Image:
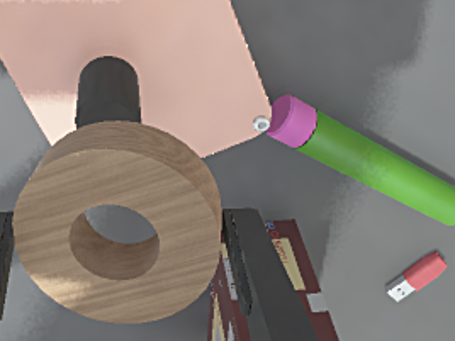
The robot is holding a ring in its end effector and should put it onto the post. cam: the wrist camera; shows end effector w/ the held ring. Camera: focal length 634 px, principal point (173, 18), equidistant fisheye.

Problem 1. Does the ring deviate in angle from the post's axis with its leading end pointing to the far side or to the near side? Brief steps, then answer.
Leading end at (124, 208)
10 mm back along its center line: (118, 229)
If it were straight, that would be at (125, 234)
The difference has a component of 5.0 px to the near side
At about 3.01 px/mm, that's 5.0 / 3.01 = 1.7 mm
Its tail end leans asin(1.7 / 10) = 10° that way, so its leading end points to the far side
Answer: far side
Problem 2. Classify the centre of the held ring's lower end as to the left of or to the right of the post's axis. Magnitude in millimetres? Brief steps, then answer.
Leading end at (124, 208), post at (108, 125)
Gap along the axis ≈ 39.5 mm
Pushed straight on, it lands at (121, 126)
Its miss has a component of 13.8 px right
Scale that way ≈ 3.25 px/mm
Offset = 13.8 / 3.25 = 4.2 mm
Answer: 4.2 mm right
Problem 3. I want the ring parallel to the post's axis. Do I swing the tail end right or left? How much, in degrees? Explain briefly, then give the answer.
Leading end at (124, 208)
10 mm back along its center line: (118, 229)
If it were straight, that would be at (125, 234)
The difference has a component of 6.9 px left
At about 4.13 px/mm, that's 6.9 / 4.13 = 1.7 mm
Its tail end leans asin(1.7 / 10) = 10° that way, so its leading end points right
Answer: 10° right
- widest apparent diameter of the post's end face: 54 px
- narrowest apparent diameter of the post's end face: 45 px
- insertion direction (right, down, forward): [-0.08, -0.39, 0.92]
